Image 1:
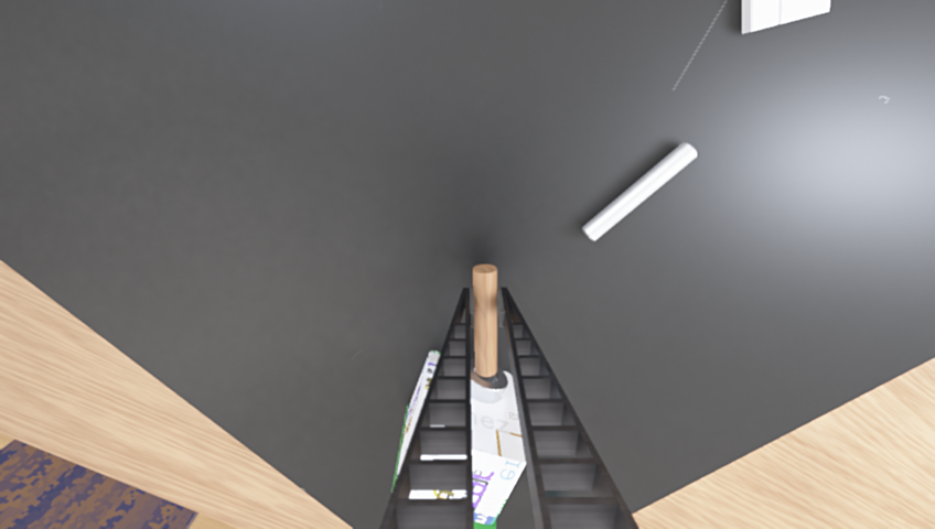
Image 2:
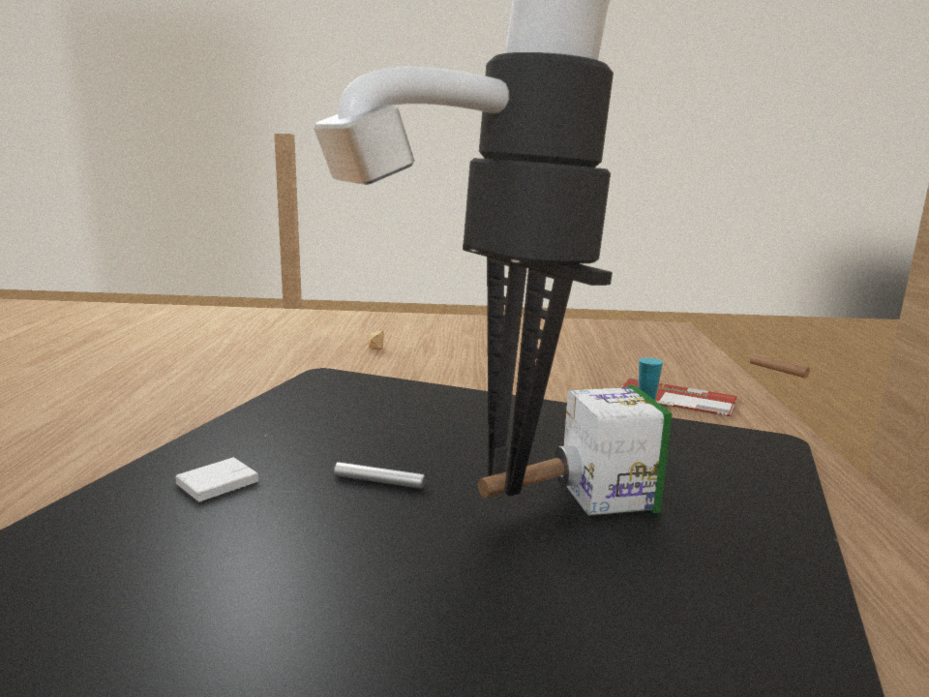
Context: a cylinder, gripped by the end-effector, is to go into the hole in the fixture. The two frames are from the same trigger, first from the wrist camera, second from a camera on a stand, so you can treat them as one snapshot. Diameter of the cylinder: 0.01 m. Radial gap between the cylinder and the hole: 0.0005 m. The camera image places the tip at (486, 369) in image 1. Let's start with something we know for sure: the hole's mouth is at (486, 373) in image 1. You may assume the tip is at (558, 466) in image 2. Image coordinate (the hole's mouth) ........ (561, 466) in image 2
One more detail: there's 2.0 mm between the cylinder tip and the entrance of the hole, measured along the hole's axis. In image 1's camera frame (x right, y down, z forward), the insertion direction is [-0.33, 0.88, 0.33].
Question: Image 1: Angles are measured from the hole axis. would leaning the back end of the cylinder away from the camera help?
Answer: yes

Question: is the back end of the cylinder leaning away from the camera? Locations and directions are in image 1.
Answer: no

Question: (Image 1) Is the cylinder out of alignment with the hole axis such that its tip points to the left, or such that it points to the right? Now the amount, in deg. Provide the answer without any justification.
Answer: Right, 20°

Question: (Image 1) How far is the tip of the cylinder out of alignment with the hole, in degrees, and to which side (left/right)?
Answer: 20 degrees, right
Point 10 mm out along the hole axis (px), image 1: (493, 356)
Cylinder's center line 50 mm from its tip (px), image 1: (484, 271)
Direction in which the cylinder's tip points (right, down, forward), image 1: [0.03, 0.93, 0.36]
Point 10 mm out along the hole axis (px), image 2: (544, 467)
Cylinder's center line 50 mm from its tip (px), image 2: (485, 487)
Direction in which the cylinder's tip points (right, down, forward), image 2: [0.84, -0.13, 0.53]
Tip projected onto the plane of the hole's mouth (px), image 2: (561, 466)
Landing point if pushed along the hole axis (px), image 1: (484, 373)
